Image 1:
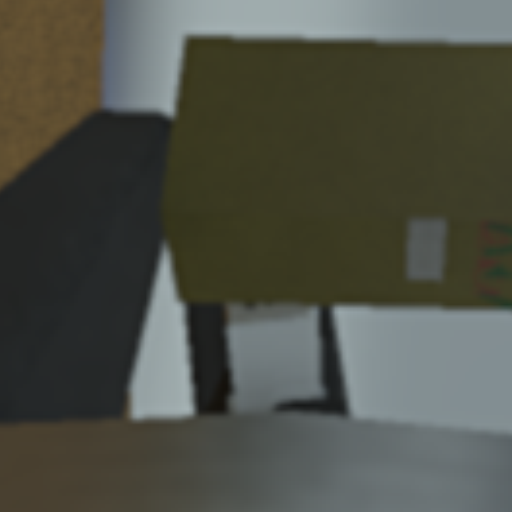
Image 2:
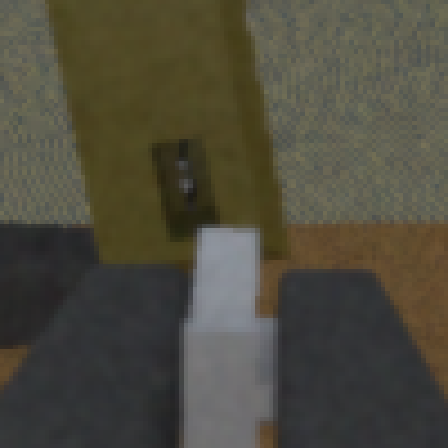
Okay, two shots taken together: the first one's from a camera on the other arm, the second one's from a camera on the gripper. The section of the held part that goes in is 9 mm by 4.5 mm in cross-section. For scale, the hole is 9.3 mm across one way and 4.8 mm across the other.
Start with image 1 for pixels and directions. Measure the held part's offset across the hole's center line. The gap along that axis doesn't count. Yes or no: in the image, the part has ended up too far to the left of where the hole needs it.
Yes
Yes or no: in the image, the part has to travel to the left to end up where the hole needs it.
No
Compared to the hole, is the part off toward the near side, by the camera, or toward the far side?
Toward the far side, 3.9 mm.
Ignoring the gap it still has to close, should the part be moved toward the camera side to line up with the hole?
Yes
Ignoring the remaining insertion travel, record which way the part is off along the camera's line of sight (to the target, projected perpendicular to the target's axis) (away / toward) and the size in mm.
Away, 3.9 mm
